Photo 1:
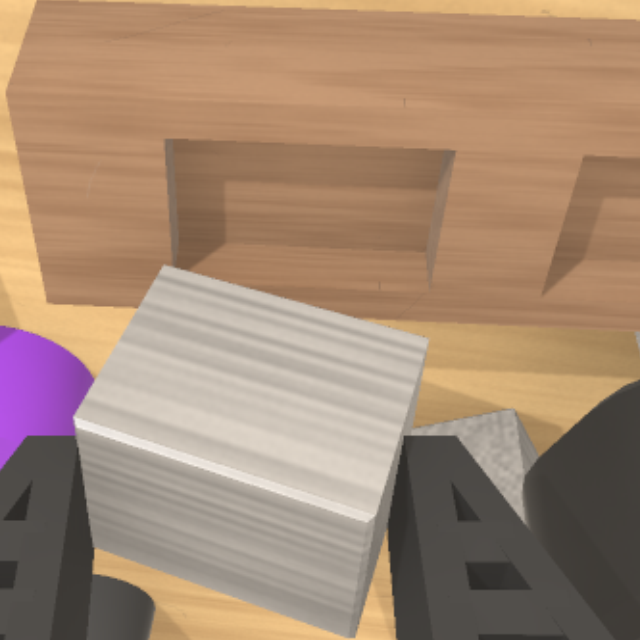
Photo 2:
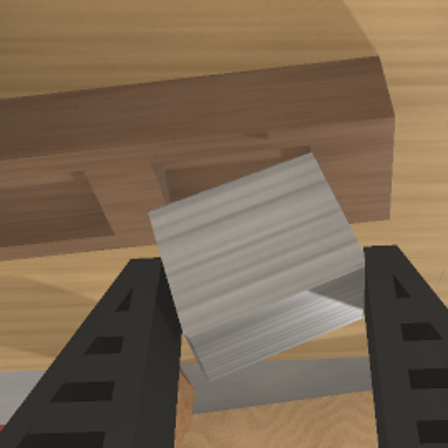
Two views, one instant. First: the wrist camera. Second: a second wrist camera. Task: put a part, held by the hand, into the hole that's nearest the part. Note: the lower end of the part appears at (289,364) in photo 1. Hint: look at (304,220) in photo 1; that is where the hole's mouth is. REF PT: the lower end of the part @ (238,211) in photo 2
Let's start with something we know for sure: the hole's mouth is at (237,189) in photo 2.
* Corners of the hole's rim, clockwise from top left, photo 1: (163,138), (456,150), (429,292), (173,281)
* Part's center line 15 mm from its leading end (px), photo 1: (239,481)
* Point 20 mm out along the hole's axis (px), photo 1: (301,378)
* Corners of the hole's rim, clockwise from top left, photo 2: (150,163), (309,145), (315,213), (174,228)
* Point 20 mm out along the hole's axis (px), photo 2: (241,286)
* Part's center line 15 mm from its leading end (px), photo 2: (269,290)
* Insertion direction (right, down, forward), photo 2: [-0.06, -0.71, 0.70]
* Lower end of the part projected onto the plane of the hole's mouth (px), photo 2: (236,158)
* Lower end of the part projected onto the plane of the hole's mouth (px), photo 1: (292,279)
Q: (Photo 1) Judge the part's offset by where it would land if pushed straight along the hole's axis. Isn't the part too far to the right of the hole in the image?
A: No
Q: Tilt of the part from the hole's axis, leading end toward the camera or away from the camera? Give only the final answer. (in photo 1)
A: Away
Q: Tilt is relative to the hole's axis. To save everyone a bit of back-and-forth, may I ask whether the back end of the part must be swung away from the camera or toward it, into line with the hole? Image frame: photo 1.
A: Away
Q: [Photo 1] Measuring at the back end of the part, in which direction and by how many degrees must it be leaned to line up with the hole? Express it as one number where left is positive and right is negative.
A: -17°
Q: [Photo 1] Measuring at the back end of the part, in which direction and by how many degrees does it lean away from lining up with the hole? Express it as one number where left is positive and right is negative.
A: +17°
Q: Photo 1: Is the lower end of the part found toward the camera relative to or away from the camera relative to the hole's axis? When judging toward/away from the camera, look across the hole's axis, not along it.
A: Away
